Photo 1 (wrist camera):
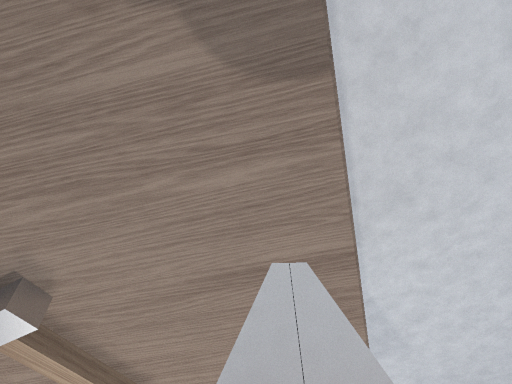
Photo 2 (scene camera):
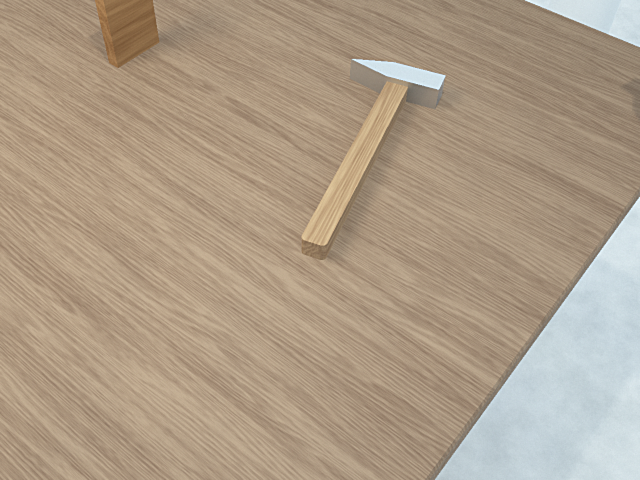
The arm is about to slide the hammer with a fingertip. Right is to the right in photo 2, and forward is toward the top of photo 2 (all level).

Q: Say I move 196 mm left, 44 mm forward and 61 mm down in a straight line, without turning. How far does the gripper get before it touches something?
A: All the way
